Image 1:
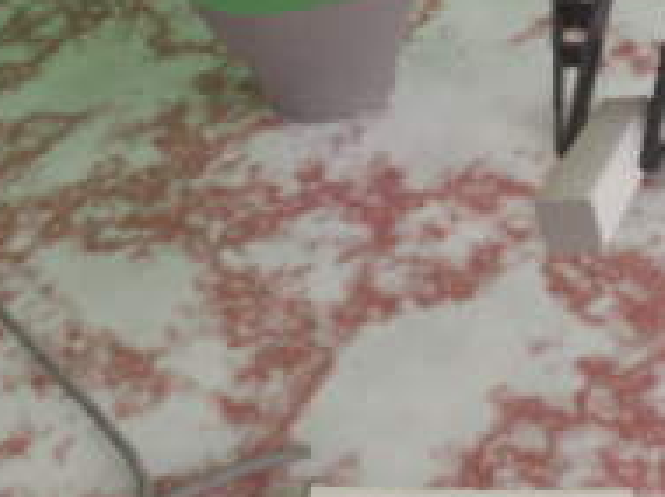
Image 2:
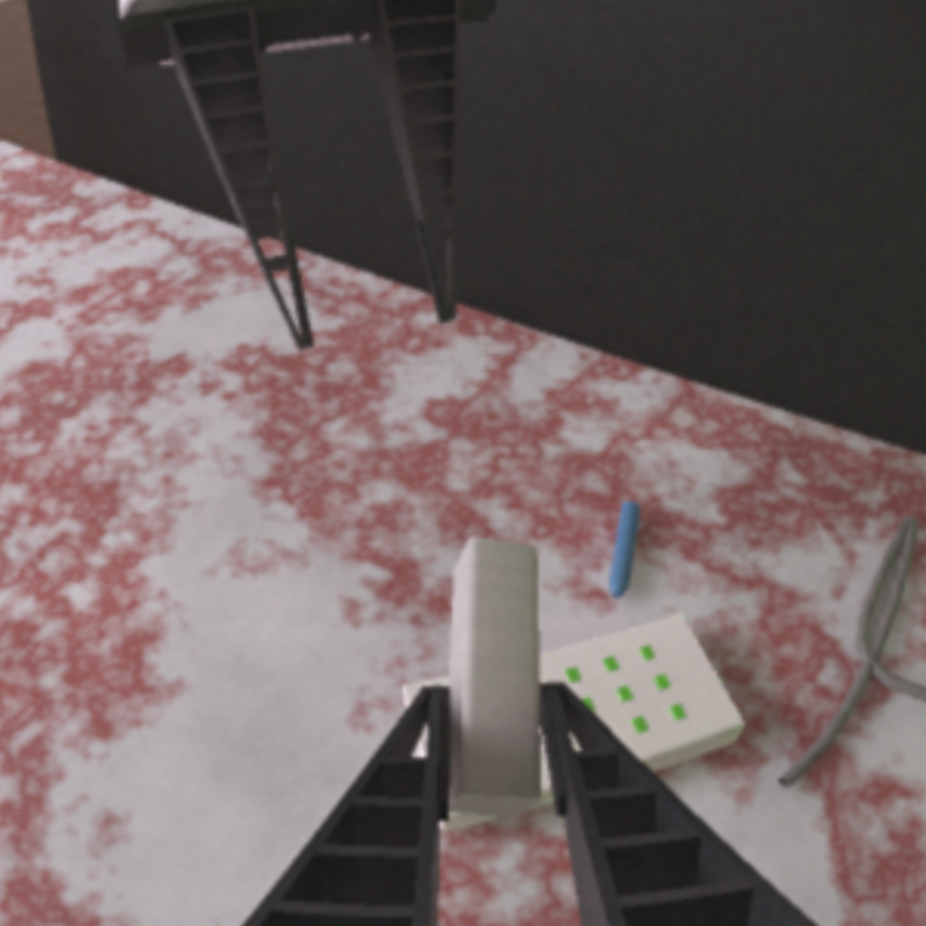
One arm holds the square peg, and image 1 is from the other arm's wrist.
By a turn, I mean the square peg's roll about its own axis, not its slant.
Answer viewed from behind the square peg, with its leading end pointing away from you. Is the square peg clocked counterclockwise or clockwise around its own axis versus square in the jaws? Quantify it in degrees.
15 degrees clockwise
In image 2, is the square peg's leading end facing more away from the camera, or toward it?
away
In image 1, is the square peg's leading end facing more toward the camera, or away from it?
toward
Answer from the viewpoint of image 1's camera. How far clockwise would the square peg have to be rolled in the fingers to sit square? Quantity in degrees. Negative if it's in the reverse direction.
15
